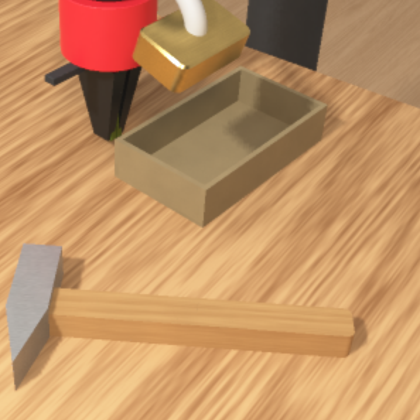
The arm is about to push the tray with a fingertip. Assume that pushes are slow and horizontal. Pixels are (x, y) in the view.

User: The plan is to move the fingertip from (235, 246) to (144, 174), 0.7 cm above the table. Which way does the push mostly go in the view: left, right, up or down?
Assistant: left

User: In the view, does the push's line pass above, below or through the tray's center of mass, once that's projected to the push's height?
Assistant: Below it

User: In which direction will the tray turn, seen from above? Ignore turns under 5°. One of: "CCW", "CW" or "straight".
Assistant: CW
